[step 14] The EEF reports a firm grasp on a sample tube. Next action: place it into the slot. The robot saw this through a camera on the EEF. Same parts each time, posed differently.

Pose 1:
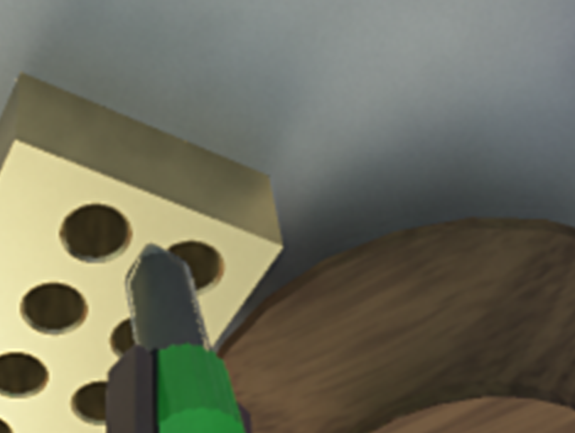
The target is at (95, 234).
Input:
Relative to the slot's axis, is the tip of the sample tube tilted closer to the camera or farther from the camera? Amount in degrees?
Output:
5 deg farther

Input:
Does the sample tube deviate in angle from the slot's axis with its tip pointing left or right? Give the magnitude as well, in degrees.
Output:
5 deg left

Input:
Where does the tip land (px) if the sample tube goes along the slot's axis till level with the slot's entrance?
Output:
(146, 179)

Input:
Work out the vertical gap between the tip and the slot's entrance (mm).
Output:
20

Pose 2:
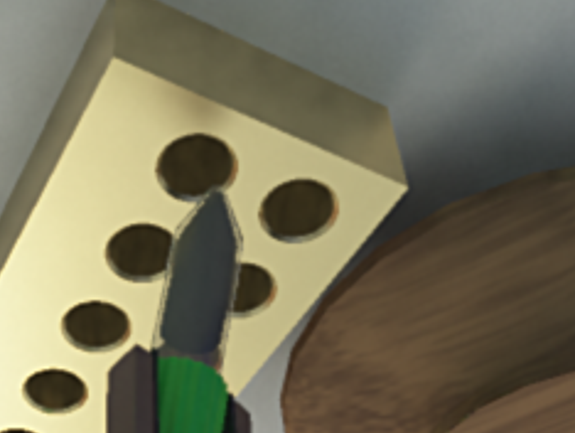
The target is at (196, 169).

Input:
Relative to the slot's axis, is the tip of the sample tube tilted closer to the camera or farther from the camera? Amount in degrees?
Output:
11 deg closer

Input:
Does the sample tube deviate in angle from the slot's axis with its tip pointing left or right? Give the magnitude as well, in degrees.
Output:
11 deg right

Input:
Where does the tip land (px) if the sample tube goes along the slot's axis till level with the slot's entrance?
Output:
(214, 153)

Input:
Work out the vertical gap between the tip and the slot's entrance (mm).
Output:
10

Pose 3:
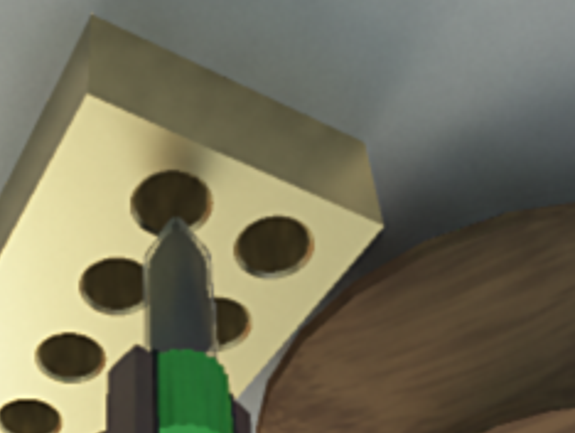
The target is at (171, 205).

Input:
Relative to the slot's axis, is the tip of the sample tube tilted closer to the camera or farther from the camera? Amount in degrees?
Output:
0 deg

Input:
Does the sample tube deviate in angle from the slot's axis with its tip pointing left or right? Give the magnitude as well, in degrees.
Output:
0 deg

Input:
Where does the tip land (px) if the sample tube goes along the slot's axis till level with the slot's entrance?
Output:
(175, 212)

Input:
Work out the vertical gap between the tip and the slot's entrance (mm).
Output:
3
